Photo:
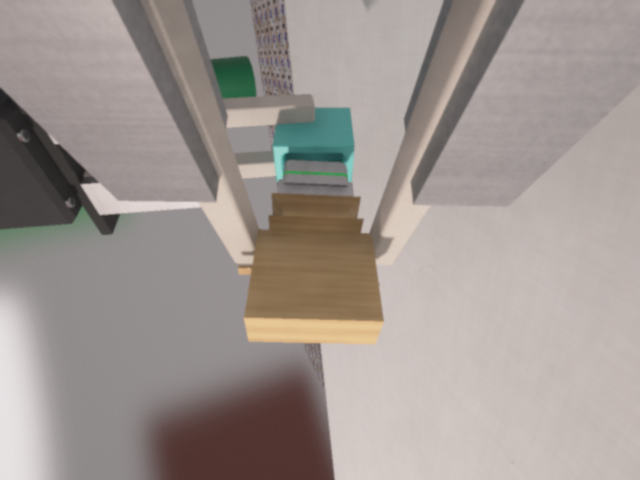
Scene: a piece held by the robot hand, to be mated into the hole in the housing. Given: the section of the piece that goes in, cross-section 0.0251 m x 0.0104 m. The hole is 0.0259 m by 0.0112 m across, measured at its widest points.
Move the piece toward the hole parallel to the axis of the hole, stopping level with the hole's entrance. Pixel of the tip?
(315, 160)
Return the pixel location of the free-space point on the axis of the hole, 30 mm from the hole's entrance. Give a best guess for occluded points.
(313, 214)
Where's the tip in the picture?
(315, 171)
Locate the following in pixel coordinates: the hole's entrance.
(313, 165)
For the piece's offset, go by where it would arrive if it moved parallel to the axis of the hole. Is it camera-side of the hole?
Yes.
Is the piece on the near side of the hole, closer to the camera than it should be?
Yes
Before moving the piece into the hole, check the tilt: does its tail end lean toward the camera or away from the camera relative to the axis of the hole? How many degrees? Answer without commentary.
0°
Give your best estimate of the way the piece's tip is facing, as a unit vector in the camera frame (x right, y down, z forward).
[0.00, -0.74, 0.67]
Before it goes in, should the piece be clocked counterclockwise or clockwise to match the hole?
counterclockwise
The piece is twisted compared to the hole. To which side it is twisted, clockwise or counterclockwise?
Clockwise
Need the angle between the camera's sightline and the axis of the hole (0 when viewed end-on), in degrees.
36°
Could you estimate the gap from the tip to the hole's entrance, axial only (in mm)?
8 mm
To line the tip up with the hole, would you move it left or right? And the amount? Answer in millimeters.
left, 1 mm
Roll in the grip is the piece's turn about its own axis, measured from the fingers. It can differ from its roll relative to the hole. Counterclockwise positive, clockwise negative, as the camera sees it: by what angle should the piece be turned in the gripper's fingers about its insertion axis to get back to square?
2°
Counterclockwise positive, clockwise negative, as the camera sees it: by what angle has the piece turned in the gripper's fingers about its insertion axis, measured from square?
-2°
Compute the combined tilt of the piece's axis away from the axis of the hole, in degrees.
0°
